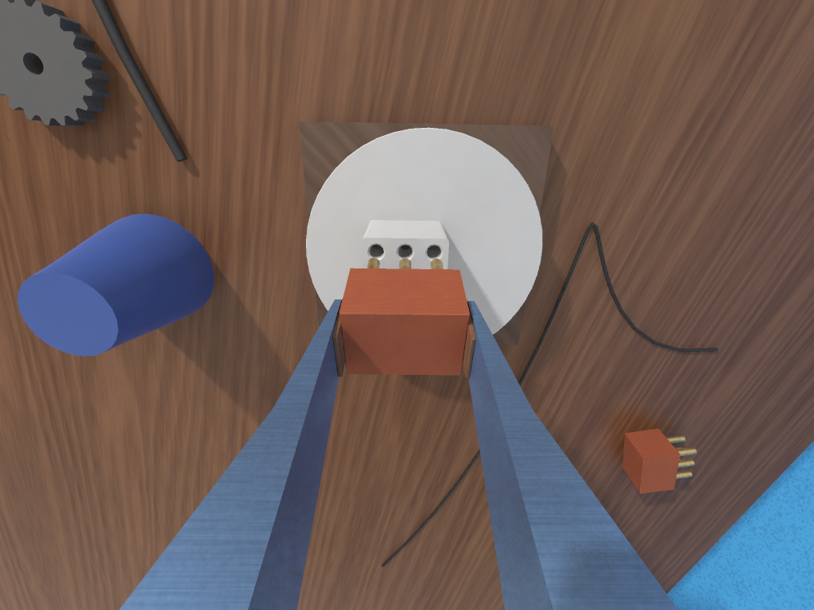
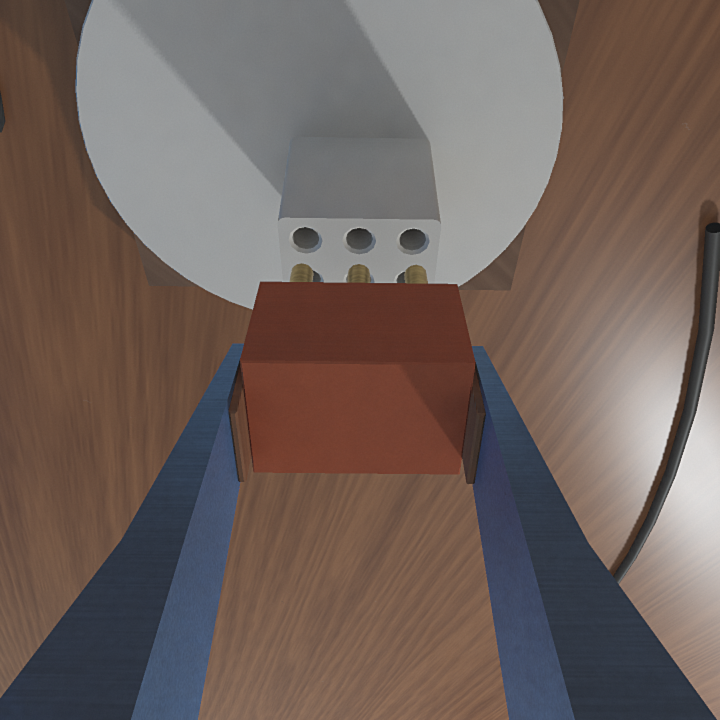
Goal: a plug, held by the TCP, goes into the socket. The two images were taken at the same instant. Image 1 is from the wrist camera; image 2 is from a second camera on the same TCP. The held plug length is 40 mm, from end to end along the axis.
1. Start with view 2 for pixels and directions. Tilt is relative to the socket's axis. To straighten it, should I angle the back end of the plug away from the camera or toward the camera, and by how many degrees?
Away from the camera, 11 degrees
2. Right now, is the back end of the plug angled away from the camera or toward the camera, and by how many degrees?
Toward the camera, 11 degrees
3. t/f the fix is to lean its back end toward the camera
false
